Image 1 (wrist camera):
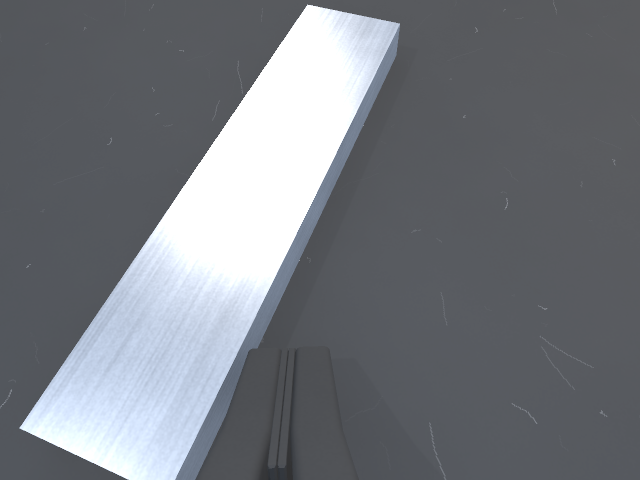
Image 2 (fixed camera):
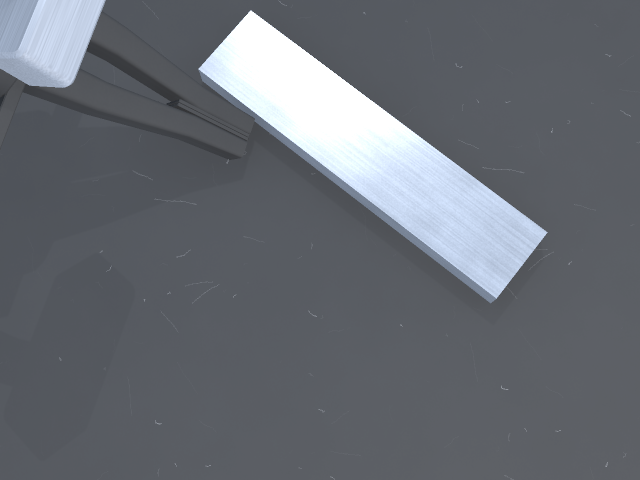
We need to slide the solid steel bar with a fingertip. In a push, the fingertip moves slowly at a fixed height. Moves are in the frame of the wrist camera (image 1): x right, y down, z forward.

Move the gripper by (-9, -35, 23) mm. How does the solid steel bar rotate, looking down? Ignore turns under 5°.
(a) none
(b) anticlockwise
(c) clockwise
c

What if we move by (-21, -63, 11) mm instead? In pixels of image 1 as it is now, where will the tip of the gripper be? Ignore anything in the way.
(218, 141)

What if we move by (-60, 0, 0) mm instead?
(62, 370)
